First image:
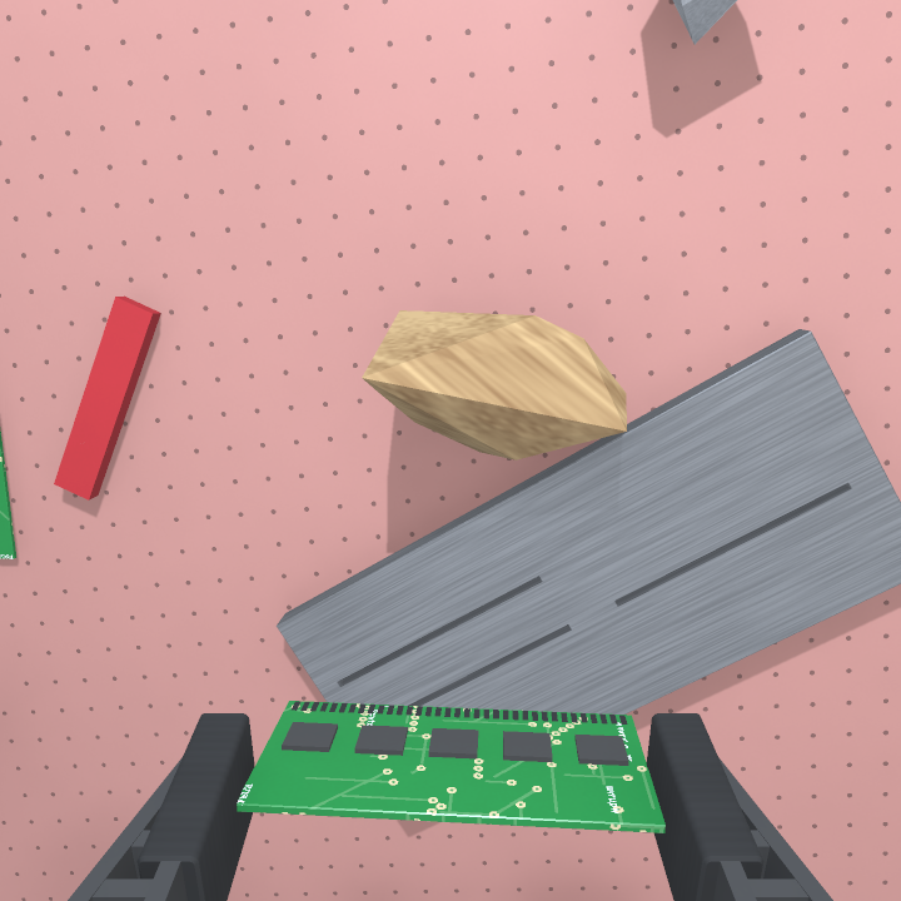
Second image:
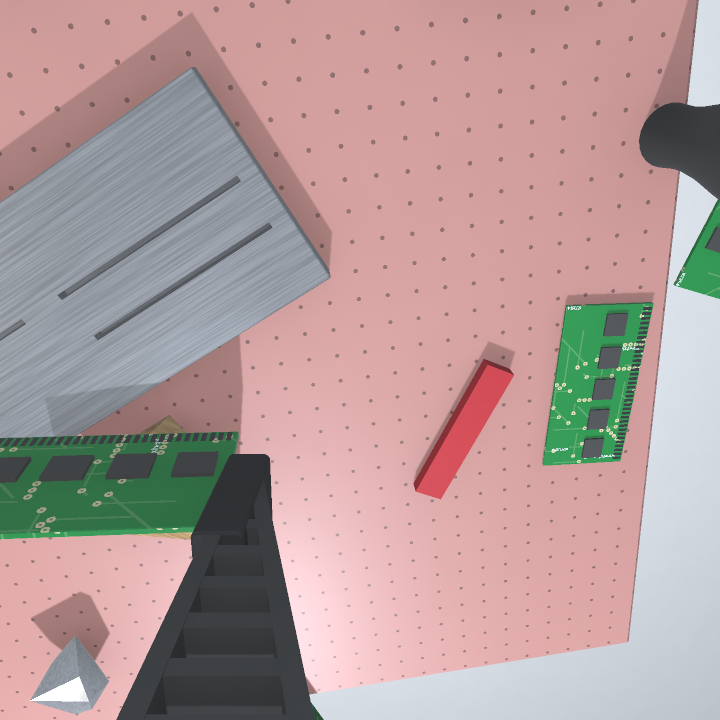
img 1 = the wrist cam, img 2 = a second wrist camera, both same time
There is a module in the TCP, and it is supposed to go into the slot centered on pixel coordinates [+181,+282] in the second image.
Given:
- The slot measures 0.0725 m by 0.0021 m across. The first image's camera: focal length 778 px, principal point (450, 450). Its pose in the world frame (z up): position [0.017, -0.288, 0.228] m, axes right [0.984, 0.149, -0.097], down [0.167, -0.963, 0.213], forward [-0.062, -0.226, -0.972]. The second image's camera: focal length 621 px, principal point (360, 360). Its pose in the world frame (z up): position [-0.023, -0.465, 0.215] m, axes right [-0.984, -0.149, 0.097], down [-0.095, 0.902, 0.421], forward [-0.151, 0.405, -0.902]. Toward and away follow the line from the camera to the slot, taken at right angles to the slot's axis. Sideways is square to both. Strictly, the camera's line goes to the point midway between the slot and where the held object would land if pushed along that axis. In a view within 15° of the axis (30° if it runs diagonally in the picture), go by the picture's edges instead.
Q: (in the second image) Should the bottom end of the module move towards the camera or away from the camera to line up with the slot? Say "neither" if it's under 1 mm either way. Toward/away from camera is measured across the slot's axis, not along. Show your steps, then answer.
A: The second image: leading end at (89, 437), slot at (181, 282)
The first image: leading end at (458, 710), slot at (436, 633)
Let g be the gap along the axis, d the offset away from the second image's camera, and s the offset to the right in the second image
s ≈ -1.9 mm
In the second image it looks 43.7 mm out along the axis: 0.35 g + 0.94 d + 0.01 s = 43.7
In the first image it looks 14.2 mm out along the axis: 0.44 g - 0.85 d - 0.29 s = 14.2
Solving: g = 70.3 mm, d = 20.3 mm
Final answer: Towards
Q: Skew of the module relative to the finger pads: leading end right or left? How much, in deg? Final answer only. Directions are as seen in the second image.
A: Left, 4°
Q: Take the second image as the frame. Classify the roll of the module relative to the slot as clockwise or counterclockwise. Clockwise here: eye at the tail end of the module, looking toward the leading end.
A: Clockwise
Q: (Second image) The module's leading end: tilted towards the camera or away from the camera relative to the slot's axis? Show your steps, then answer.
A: If it were straight, the module would be seen about 36° from end-on
It's seen about 38° from end-on
Its tail end leans 38 - 36 = 2° away from the camera, so its leading end points towards the camera
Final answer: Towards
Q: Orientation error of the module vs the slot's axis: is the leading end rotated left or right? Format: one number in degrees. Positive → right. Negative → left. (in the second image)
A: 1
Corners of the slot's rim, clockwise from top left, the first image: (339, 680), (536, 577), (539, 583), (342, 685)
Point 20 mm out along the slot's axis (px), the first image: (428, 664)
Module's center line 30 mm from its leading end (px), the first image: (448, 801)
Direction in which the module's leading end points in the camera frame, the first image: [0.06, -0.20, 0.98]
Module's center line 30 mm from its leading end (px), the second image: (40, 520)
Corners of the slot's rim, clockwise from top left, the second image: (95, 334), (266, 223), (270, 229), (100, 338)
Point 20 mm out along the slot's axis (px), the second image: (170, 303)
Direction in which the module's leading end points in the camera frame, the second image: [-0.06, -0.44, 0.90]
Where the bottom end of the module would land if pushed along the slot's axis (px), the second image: (149, 329)
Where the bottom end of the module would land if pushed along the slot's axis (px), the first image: (478, 584)
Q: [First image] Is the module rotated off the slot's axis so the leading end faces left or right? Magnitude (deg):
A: Left, 2°
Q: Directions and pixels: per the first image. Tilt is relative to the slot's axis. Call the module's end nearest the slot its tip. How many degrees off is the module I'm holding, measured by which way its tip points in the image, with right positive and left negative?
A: -2°
